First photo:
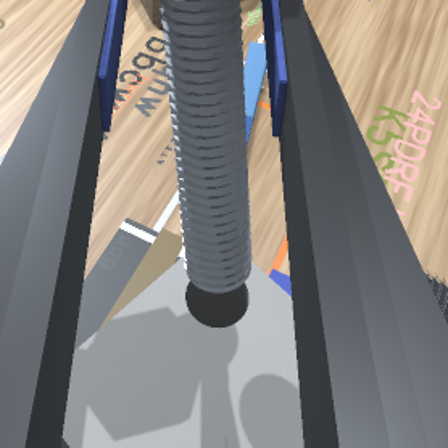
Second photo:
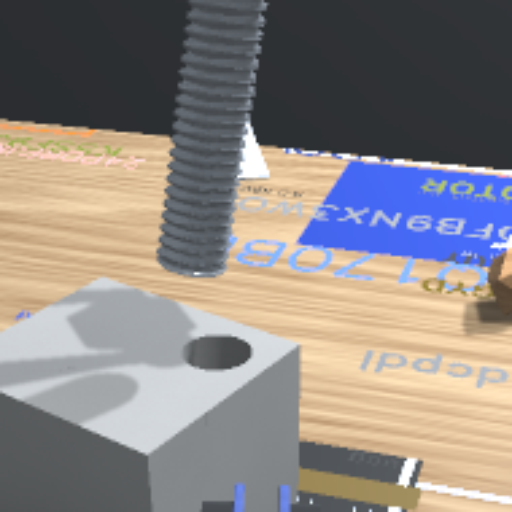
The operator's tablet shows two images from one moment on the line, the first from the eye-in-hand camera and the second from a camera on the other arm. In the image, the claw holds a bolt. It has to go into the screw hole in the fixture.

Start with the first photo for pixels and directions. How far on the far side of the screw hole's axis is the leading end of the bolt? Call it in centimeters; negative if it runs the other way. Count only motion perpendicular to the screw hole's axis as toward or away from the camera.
-0.48
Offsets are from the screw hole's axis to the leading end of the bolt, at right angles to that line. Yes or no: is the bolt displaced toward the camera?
Yes
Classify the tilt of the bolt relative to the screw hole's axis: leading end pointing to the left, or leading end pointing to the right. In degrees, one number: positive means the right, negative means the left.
+5.8
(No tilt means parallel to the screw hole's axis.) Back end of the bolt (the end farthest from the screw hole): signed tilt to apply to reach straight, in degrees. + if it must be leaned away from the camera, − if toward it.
-10.6°
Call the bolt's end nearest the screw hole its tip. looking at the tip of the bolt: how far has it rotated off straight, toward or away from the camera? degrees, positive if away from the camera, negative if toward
-10.6°
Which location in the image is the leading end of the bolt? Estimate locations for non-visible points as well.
(218, 267)
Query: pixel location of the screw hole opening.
(217, 296)
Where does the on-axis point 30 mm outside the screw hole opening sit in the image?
(222, 228)
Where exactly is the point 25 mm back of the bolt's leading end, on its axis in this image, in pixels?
(213, 185)
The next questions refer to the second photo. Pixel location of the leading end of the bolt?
(191, 265)
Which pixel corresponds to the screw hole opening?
(216, 352)
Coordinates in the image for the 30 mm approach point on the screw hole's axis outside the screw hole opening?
(212, 229)
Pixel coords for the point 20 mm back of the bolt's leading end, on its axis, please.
(204, 174)
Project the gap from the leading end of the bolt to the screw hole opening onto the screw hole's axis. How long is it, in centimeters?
2.17 cm
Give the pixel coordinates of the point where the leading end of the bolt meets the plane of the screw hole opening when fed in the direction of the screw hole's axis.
(195, 352)
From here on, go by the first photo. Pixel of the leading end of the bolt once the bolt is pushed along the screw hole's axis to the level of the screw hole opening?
(215, 314)
